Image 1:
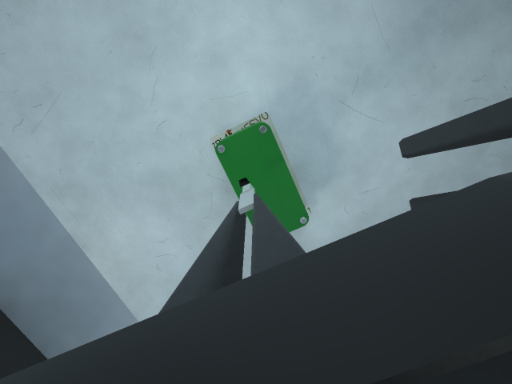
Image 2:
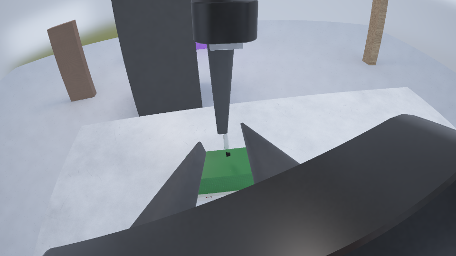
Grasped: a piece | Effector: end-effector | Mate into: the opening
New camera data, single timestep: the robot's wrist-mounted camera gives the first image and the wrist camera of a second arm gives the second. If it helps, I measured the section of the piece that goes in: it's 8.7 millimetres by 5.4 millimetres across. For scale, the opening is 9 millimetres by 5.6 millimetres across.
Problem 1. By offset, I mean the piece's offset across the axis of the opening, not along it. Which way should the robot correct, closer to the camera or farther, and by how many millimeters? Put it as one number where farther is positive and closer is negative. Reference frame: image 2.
+3.1 mm
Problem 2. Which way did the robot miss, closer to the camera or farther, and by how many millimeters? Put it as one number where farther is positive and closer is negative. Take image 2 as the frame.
-3.1 mm
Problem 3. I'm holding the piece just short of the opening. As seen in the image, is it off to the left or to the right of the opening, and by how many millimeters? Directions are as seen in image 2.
To the left, 2.0 mm
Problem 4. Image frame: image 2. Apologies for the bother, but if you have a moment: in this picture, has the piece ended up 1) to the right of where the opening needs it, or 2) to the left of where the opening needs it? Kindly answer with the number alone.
2
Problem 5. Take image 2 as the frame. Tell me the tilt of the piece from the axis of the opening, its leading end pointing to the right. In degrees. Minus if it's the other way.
0
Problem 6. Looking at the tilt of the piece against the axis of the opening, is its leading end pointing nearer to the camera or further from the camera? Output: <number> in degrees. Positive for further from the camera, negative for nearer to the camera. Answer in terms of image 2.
0
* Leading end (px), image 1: (247, 187)
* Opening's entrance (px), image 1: (243, 181)
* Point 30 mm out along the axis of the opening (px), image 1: (242, 192)
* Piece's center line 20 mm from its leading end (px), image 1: (247, 195)
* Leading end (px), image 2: (226, 147)
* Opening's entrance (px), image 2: (228, 154)
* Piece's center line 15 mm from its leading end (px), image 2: (225, 138)
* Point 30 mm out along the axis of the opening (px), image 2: (227, 136)
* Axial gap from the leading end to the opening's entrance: 15.5 mm
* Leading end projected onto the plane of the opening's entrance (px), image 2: (226, 156)
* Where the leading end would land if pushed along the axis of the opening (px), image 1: (248, 182)
